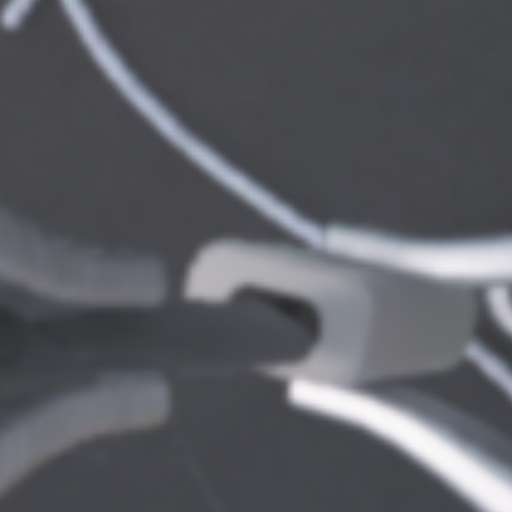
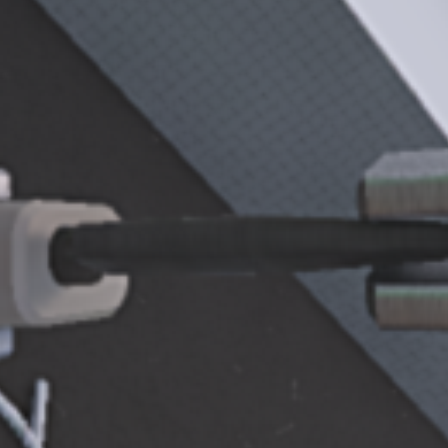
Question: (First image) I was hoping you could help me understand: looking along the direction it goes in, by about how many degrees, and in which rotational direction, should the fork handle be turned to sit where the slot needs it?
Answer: 16° counterclockwise

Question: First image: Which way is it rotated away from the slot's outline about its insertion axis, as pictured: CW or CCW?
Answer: CW

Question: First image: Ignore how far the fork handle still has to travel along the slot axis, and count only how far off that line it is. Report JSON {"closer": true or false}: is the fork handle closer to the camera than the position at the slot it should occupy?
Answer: {"closer": true}

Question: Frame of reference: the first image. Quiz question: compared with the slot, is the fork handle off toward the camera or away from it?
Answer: Toward it

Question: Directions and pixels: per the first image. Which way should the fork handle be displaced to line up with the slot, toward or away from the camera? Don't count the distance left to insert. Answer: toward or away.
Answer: away

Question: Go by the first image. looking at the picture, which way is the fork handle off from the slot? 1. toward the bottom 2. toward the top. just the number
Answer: 1

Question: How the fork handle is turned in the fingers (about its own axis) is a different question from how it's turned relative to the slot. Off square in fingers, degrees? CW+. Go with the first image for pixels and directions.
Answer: +31°

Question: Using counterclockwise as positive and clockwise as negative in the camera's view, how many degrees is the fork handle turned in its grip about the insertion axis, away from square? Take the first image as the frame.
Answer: -31°
